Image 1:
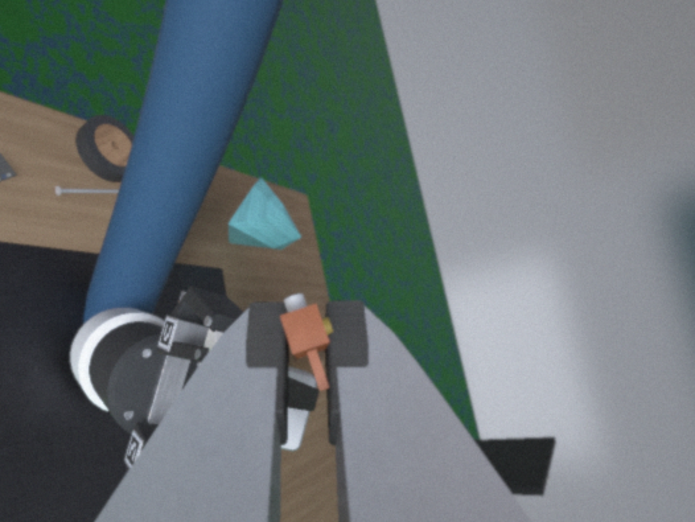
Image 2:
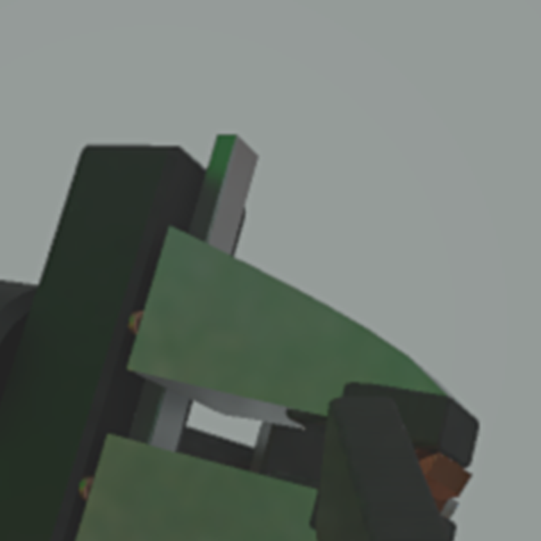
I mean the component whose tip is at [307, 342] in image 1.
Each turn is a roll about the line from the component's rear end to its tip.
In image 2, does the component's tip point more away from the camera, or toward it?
toward

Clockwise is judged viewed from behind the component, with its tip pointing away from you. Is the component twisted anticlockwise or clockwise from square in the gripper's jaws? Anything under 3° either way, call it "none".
anticlockwise
